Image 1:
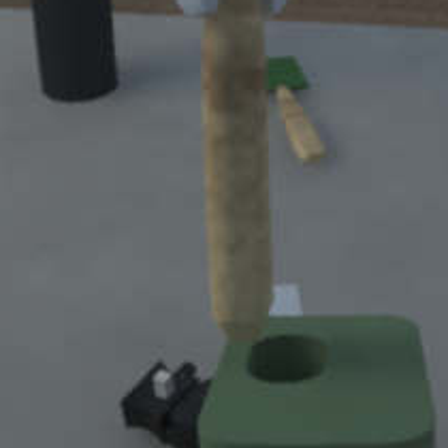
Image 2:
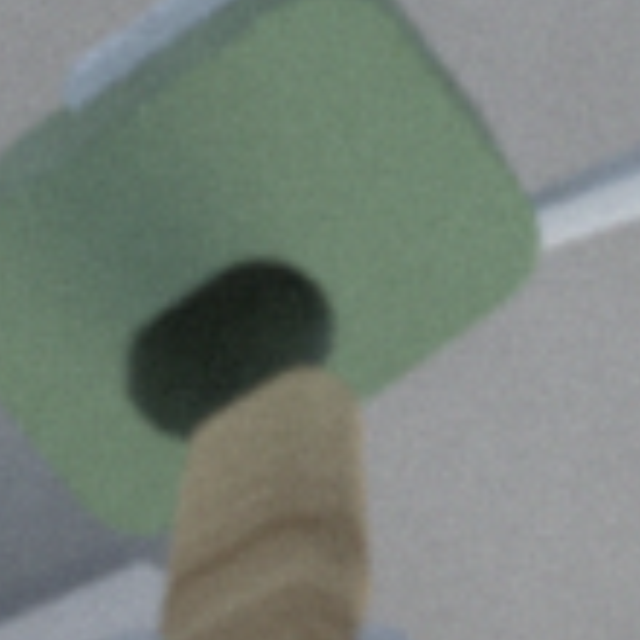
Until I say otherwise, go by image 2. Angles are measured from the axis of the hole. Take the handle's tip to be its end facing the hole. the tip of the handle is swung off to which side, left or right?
right
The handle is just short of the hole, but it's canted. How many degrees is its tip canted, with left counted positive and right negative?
-1.7°
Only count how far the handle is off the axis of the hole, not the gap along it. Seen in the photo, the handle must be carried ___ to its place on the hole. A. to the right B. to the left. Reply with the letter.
B
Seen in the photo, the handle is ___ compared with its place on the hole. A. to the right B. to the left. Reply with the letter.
A
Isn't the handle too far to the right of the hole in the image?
Yes
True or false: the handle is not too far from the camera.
False
